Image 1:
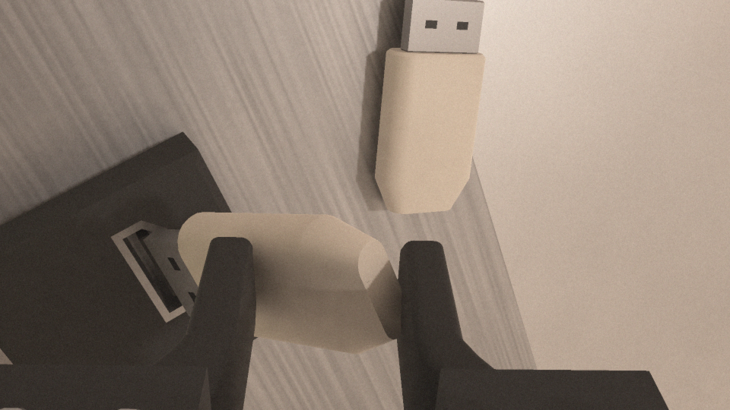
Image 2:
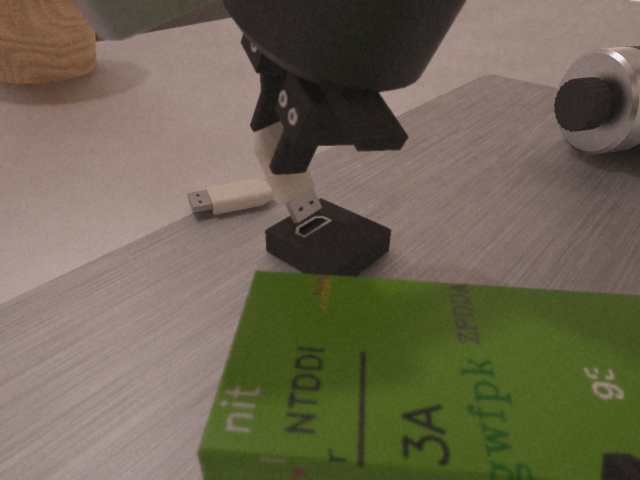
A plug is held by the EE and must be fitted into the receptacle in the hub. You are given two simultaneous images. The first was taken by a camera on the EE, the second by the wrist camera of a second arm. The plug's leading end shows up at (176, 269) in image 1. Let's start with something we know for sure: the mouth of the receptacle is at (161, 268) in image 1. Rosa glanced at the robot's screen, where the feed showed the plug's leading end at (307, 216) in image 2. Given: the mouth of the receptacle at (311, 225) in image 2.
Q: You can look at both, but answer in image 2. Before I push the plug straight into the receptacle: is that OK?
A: Not yet. Tilt the plug's back end 23.7 degrees right and 20.3 degrees to the near side, pivoting on its tip. Shift the plug 1.9 mm right and 0.8 mm to the near side. Then guide it straight in.
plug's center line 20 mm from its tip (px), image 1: (273, 279)
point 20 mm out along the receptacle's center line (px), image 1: (190, 332)
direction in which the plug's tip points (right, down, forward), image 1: [-0.78, -0.01, 0.62]
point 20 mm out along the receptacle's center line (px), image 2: (311, 181)
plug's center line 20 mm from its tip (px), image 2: (286, 170)
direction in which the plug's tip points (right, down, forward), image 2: [0.40, 0.89, 0.24]
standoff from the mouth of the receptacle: 3.9 mm
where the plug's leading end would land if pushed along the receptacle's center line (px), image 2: (307, 224)
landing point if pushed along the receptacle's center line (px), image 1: (171, 258)
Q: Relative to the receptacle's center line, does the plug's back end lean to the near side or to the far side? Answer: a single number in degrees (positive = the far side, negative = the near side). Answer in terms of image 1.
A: -5.2
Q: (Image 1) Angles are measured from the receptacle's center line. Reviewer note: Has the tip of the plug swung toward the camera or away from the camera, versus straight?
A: The tip has swung 5.2° away from the camera.
